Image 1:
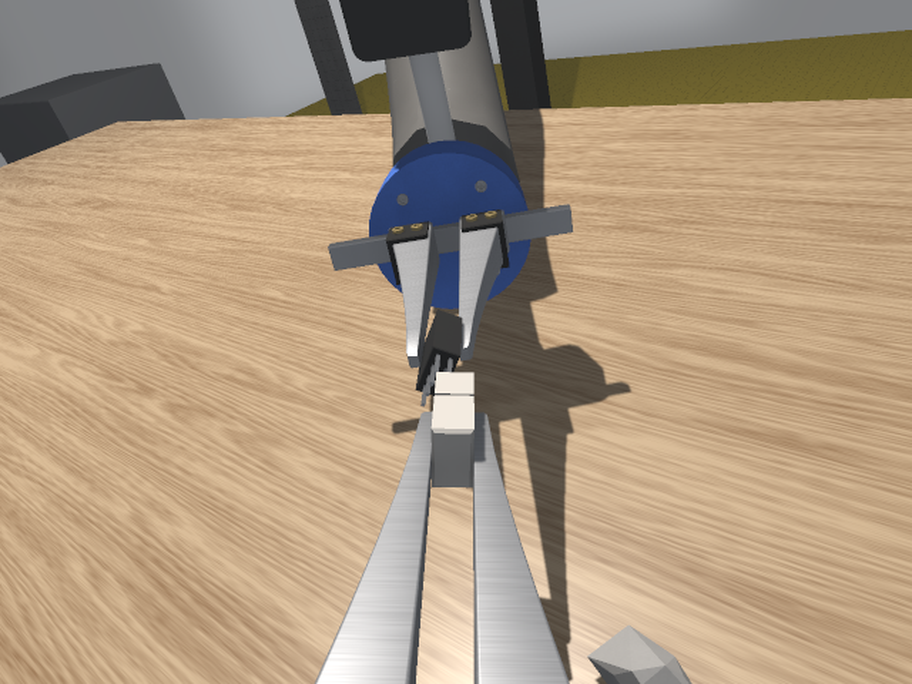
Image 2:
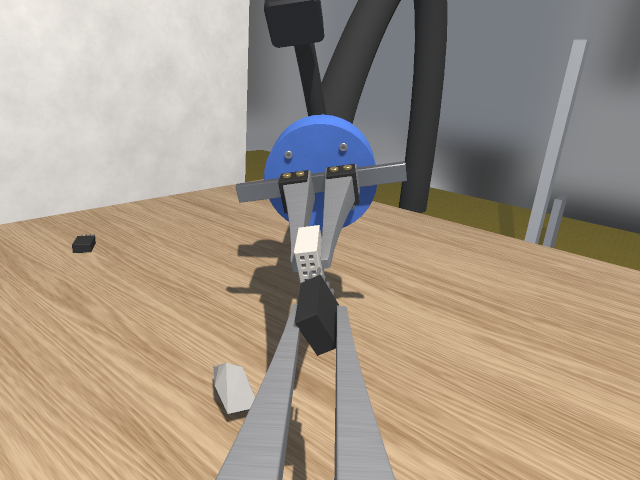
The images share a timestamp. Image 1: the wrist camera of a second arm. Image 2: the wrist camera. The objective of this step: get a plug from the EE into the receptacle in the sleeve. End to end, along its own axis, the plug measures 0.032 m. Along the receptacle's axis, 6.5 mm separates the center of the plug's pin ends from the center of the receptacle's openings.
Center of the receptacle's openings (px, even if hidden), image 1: [454, 399]
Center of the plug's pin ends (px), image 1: [435, 391]
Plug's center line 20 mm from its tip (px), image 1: [439, 353]
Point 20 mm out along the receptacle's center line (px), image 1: [456, 358]
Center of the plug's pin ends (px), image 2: [321, 281]
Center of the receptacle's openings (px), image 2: [308, 269]
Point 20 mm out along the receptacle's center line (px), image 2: [305, 298]
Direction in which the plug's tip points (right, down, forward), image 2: [0.04, -0.42, 0.90]
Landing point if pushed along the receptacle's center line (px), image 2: [322, 272]
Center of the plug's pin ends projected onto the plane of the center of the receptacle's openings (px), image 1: [434, 405]
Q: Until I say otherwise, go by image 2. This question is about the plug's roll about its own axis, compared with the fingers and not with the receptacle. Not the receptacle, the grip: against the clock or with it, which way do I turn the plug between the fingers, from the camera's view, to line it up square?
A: with
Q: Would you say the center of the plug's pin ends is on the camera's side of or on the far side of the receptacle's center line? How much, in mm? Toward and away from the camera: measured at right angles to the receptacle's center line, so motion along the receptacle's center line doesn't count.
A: 0.7 mm to the far side
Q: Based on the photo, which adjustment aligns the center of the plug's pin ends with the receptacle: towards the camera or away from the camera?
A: Towards
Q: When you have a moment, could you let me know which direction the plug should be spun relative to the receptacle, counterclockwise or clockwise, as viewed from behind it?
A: Clockwise
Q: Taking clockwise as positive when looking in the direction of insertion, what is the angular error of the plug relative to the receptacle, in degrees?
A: -19°
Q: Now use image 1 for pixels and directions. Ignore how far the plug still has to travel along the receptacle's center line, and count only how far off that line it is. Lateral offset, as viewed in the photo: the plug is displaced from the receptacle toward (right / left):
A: Left
